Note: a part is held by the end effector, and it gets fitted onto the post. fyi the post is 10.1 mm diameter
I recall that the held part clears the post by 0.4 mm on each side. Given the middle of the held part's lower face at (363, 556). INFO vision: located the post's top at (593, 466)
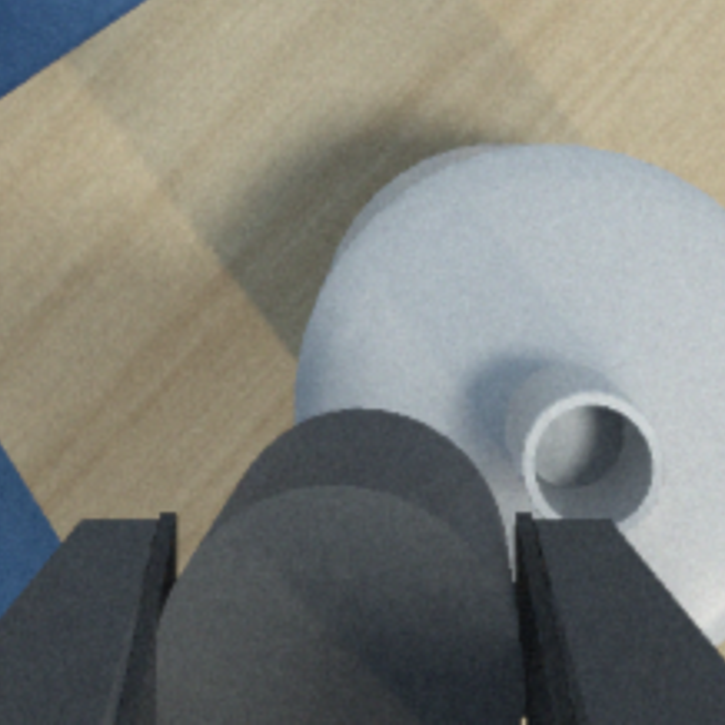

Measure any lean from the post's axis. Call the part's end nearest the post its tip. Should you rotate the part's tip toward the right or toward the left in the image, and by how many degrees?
Toward the left, 3°
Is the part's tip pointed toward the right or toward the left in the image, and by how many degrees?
Toward the right, 3°
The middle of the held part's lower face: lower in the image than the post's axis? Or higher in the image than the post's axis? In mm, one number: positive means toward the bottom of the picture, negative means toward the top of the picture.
0.2
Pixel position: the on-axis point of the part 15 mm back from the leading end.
(343, 650)
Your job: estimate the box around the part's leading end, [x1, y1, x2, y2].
[221, 407, 508, 709]
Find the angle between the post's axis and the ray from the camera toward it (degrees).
14°
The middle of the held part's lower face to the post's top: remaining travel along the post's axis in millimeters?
Unclear when looking along the axis: roughly 19 to 31 mm. A look from the side would help.
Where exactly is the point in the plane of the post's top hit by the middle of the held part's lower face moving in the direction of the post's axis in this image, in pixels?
(367, 468)
